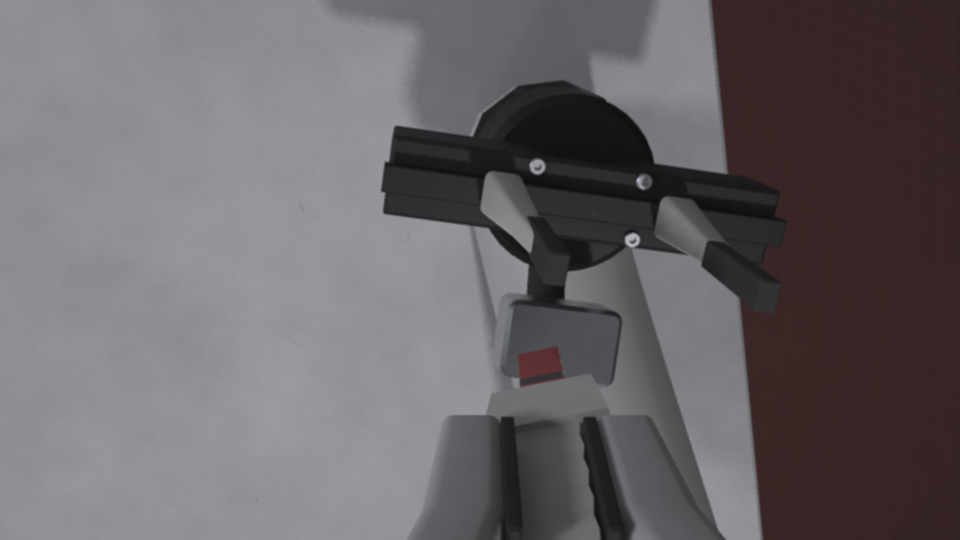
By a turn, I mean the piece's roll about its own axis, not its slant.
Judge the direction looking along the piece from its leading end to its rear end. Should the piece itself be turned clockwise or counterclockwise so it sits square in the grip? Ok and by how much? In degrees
13° counterclockwise
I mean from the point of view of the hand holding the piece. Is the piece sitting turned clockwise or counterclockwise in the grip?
counterclockwise
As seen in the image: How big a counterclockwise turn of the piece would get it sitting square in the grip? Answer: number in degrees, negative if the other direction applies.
-13
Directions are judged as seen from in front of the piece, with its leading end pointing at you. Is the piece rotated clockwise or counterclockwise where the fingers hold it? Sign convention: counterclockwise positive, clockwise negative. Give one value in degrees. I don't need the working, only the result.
-13
